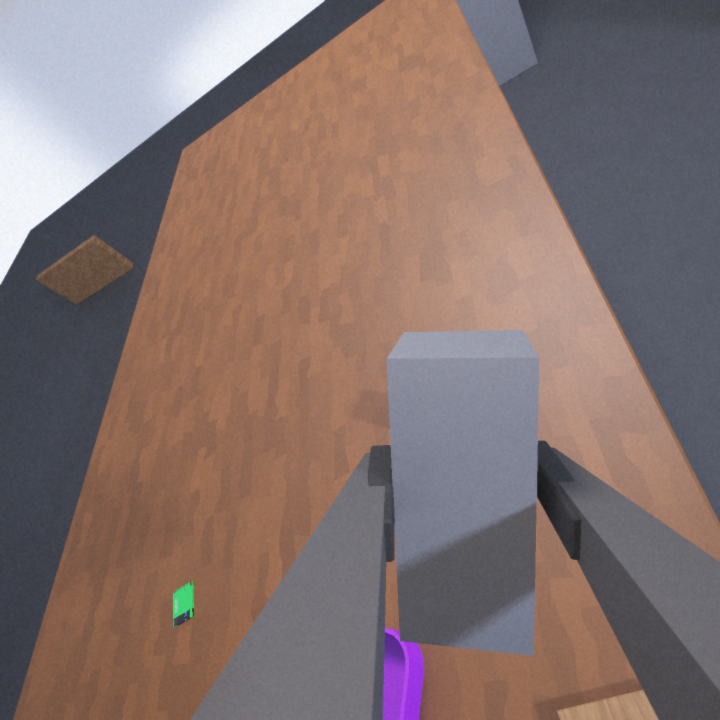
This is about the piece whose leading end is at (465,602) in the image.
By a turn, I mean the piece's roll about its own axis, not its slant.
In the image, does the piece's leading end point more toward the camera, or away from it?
away
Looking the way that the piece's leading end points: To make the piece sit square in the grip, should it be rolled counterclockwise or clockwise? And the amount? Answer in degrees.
counterclockwise, 8°
